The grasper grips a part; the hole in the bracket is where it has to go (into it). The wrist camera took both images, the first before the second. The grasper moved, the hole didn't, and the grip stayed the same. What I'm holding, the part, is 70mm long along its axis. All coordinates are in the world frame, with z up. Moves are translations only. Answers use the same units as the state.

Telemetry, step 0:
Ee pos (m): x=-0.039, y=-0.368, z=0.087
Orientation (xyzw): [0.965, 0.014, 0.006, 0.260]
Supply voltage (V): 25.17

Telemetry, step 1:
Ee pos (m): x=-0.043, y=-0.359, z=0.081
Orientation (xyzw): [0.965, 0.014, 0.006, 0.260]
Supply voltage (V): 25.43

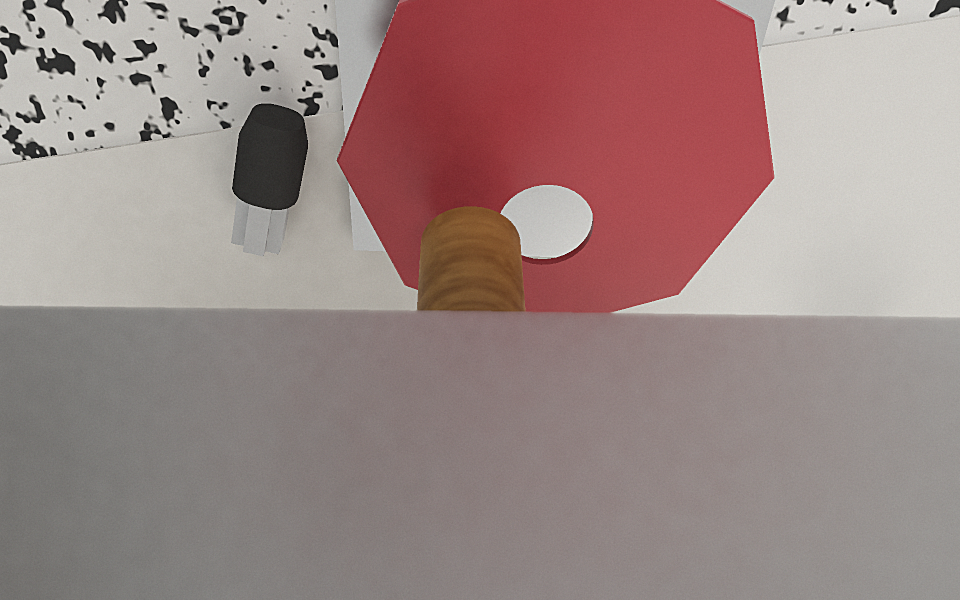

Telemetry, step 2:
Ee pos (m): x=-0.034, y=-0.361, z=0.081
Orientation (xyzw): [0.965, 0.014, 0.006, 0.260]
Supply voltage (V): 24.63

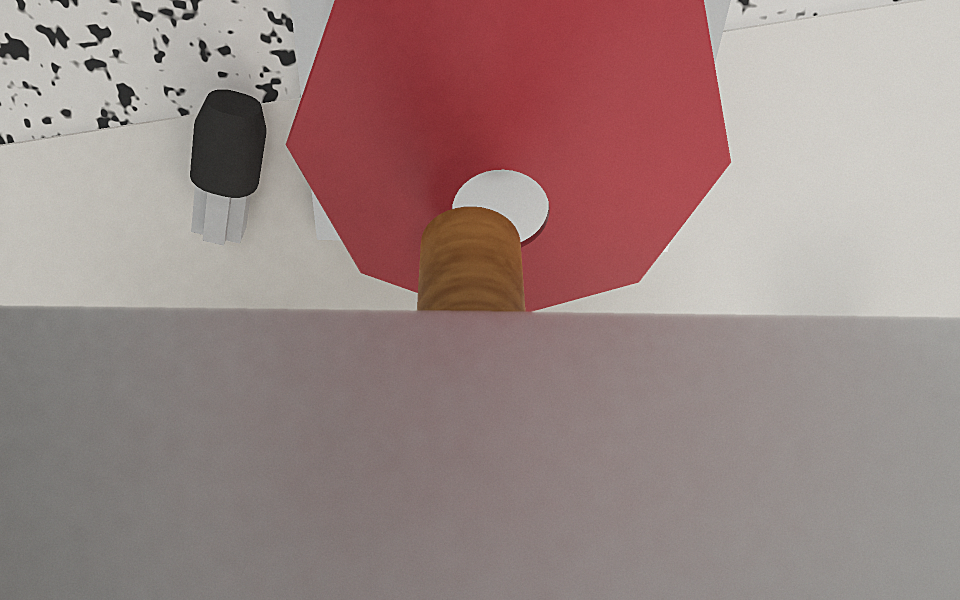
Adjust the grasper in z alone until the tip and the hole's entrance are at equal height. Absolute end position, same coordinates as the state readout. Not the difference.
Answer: x=-0.034, y=-0.361, z=0.072
